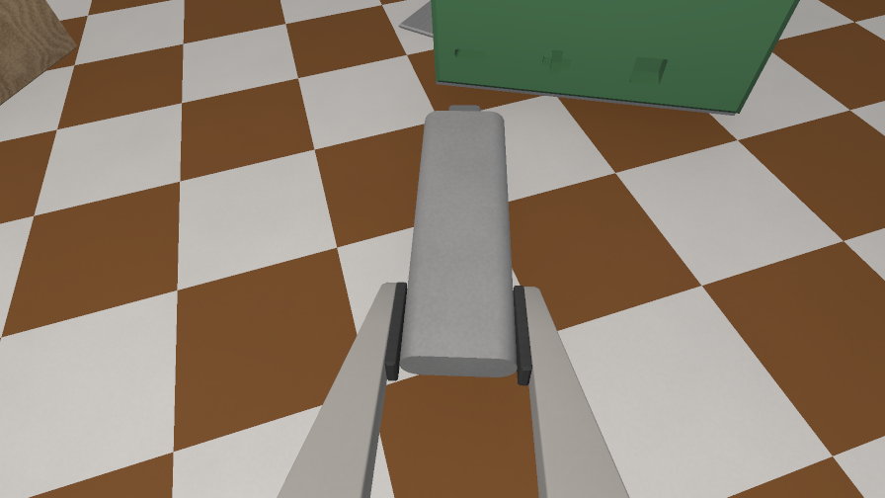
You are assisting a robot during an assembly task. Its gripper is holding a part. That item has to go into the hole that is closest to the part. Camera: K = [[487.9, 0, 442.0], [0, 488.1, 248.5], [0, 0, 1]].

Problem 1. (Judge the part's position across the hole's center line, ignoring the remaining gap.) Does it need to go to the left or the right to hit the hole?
left
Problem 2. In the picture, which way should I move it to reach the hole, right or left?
left
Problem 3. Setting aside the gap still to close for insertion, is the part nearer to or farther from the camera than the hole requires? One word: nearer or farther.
farther
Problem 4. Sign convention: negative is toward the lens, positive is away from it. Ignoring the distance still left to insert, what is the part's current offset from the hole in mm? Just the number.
3
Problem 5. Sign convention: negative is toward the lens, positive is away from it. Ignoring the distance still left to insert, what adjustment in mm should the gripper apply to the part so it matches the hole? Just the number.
-3
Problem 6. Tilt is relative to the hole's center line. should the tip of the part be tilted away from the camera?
no
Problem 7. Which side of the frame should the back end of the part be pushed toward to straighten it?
Left
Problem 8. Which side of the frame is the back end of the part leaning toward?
Right
